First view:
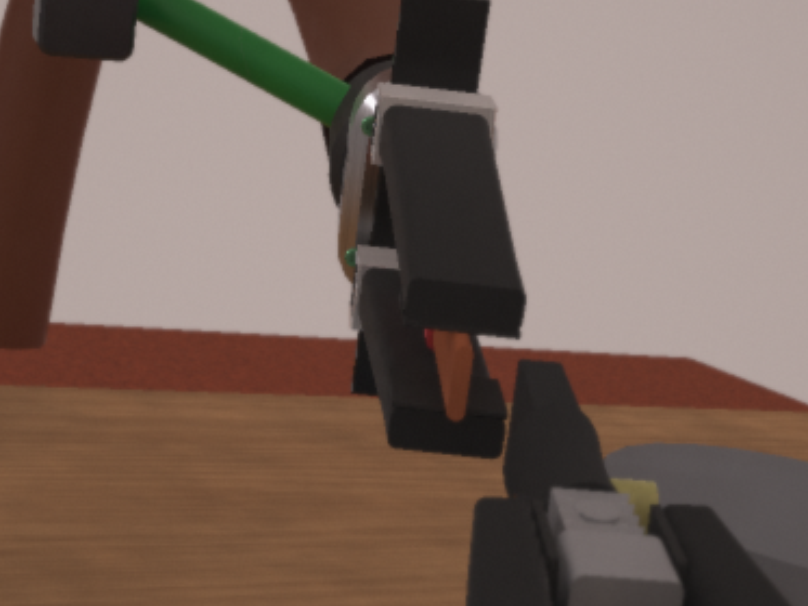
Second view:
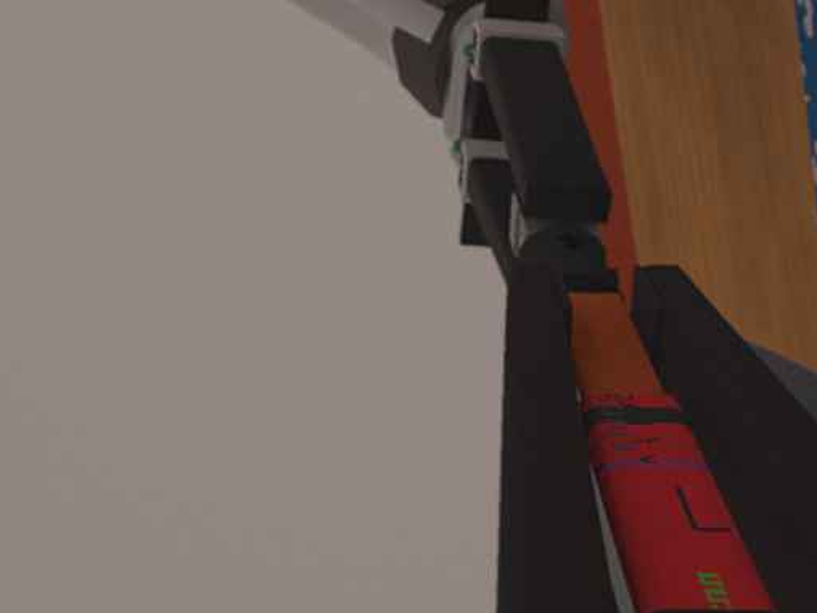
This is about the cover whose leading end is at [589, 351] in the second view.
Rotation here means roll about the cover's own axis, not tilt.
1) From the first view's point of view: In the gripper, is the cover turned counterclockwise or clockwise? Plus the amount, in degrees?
Clockwise, 3°
